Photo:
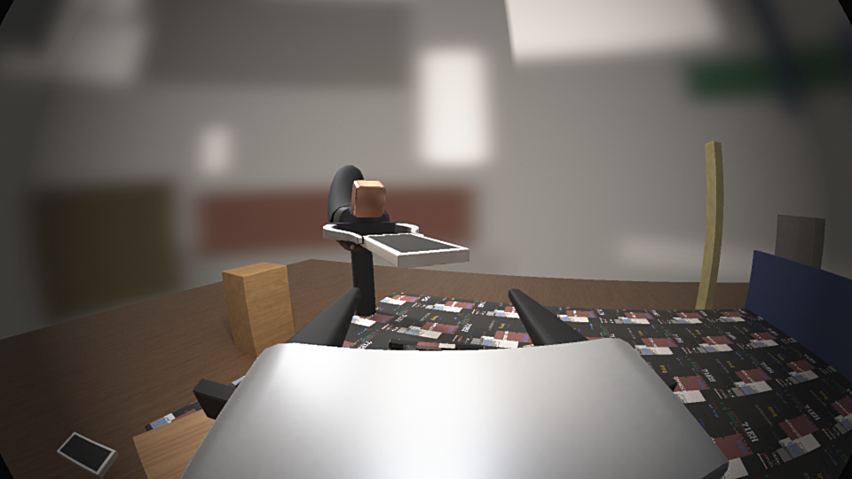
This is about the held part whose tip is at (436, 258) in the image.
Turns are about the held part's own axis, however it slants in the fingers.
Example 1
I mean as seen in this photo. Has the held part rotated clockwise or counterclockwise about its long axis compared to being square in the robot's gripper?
counterclockwise
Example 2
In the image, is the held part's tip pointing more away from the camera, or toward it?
toward
